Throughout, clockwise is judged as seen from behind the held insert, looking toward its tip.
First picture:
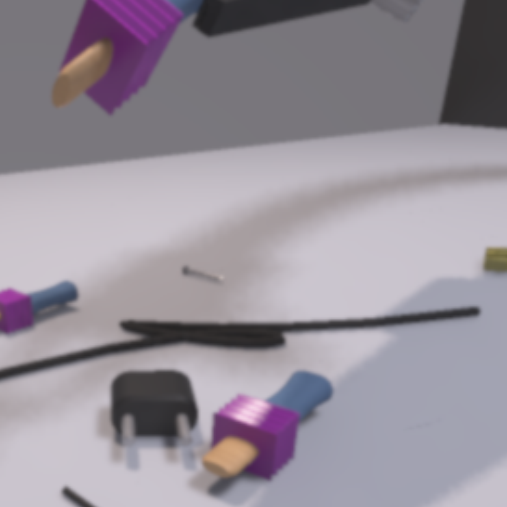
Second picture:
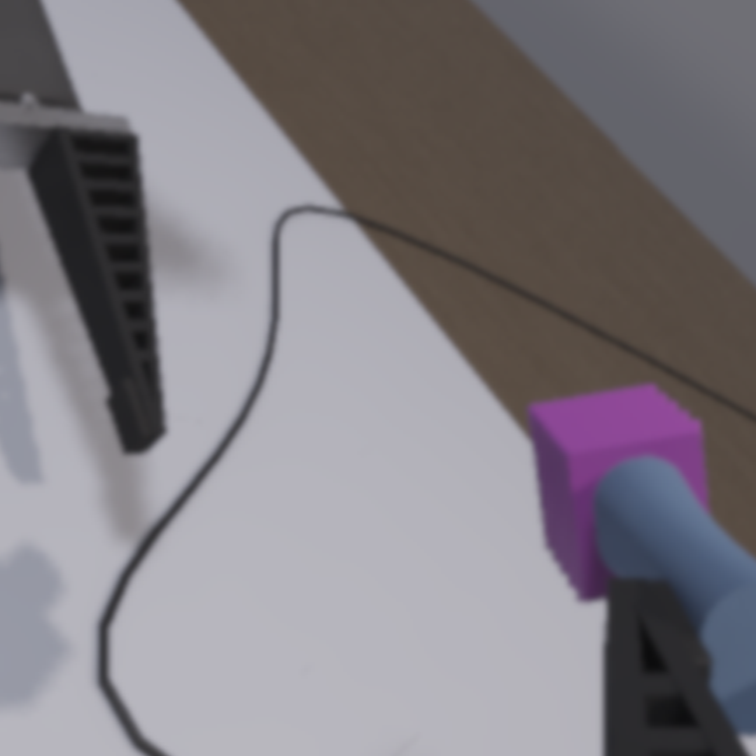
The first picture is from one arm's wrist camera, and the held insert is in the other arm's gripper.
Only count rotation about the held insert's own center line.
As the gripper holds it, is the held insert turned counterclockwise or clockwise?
Counterclockwise
